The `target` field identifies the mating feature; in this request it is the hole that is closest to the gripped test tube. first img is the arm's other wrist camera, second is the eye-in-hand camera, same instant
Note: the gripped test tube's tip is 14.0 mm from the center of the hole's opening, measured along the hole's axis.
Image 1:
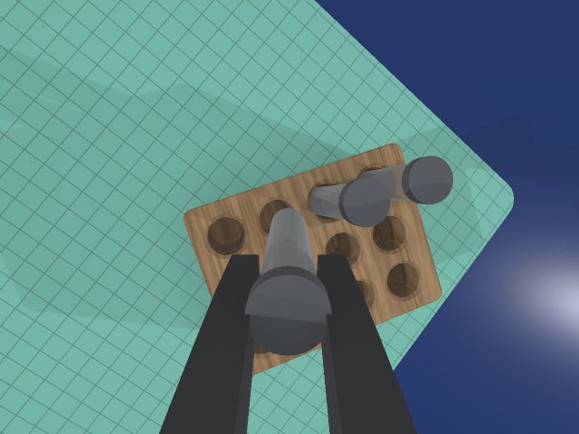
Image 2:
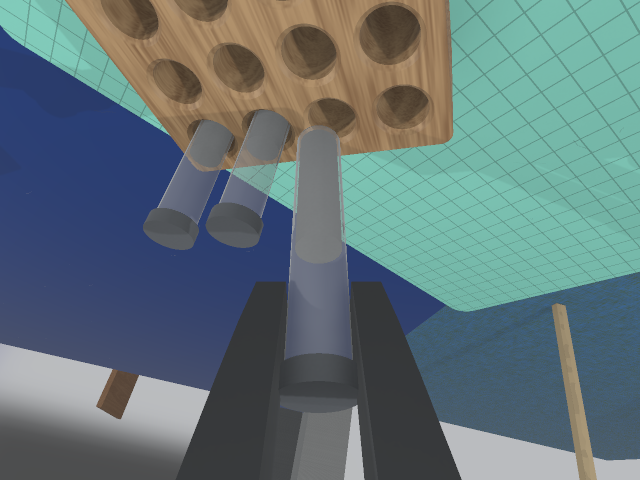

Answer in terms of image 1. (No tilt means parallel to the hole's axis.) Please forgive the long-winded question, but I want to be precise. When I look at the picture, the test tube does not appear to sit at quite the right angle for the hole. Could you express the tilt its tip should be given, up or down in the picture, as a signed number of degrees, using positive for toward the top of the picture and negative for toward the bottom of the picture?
-8.1°
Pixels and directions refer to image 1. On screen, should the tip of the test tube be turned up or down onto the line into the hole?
down
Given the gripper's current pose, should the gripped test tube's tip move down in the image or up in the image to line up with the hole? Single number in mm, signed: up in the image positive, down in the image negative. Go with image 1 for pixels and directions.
2
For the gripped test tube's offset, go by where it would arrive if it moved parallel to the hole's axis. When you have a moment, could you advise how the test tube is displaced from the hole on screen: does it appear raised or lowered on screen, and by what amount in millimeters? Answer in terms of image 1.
Lowered, 2 mm
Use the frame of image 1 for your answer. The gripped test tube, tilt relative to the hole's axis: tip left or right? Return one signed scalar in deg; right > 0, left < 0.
9.8
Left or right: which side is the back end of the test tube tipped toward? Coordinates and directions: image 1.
Left
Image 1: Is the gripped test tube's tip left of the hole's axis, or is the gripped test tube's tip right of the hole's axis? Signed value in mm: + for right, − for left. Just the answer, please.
3
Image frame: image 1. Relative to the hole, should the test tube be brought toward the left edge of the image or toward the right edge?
It should be brought toward the left edge.
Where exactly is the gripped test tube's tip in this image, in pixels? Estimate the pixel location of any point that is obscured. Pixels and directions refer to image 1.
(288,224)
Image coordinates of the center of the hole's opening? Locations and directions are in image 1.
(278,218)
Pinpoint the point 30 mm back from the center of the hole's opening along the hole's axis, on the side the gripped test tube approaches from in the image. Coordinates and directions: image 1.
(288,222)
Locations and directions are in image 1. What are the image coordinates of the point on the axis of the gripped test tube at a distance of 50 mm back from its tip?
(288,256)
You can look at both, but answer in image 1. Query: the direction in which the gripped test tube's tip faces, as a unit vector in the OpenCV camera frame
[0.00, -0.20, 0.98]
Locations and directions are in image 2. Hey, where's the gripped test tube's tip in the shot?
(318,142)
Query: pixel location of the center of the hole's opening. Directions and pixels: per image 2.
(331,122)
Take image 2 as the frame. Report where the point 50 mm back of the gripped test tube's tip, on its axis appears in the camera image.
(318,245)
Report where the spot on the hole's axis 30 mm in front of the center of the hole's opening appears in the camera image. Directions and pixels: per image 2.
(317,179)
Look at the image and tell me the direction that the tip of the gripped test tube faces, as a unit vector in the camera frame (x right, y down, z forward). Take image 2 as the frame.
[0.00, -0.75, 0.66]
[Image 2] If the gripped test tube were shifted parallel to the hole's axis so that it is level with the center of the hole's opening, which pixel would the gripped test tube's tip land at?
(324,117)
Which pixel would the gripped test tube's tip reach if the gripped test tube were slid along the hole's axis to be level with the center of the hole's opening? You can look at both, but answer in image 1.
(283,222)
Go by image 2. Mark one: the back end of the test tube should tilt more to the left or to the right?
left
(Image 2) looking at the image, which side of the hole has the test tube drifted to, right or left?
left
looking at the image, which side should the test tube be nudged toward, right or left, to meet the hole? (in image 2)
right
